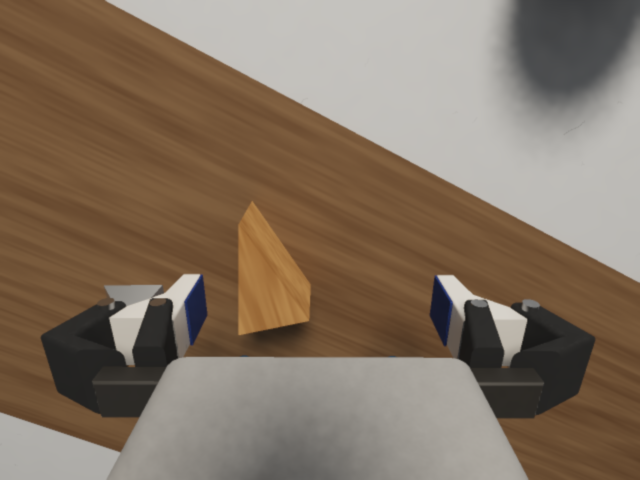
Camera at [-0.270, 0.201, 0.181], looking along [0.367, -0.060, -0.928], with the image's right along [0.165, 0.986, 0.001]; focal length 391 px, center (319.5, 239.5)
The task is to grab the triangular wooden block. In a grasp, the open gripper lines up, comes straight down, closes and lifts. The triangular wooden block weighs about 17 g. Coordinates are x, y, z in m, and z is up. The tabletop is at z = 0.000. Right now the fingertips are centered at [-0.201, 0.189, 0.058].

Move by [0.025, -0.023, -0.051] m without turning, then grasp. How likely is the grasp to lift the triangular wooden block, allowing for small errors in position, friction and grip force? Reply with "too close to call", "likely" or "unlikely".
likely
